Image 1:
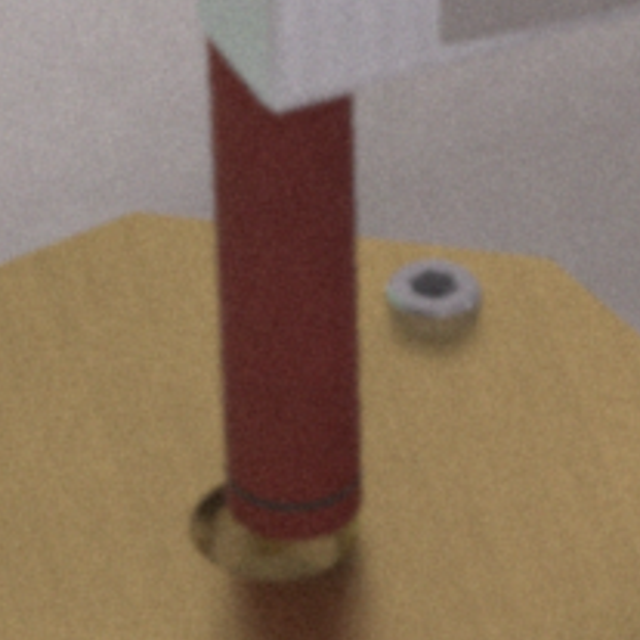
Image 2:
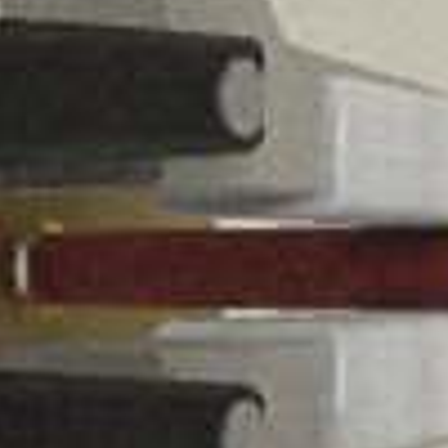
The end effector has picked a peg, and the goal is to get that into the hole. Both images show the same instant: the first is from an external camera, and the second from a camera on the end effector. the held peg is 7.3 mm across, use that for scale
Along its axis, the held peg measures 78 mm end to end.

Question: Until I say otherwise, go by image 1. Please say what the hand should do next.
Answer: Move the peg 1.1 mm left. Then guide it straight in.
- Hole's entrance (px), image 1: [275, 525]
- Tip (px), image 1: [294, 499]
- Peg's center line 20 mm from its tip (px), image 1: [284, 197]
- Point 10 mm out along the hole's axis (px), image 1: [269, 378]
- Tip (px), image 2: [49, 268]
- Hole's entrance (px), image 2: [45, 268]
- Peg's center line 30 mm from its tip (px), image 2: [325, 268]
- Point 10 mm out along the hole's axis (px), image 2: [130, 268]
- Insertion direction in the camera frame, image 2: [-0.92, 0.00, 0.40]
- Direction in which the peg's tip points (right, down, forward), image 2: [-0.92, 0.00, 0.40]
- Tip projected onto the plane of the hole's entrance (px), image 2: [38, 268]
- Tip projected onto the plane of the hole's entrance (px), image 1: [295, 519]
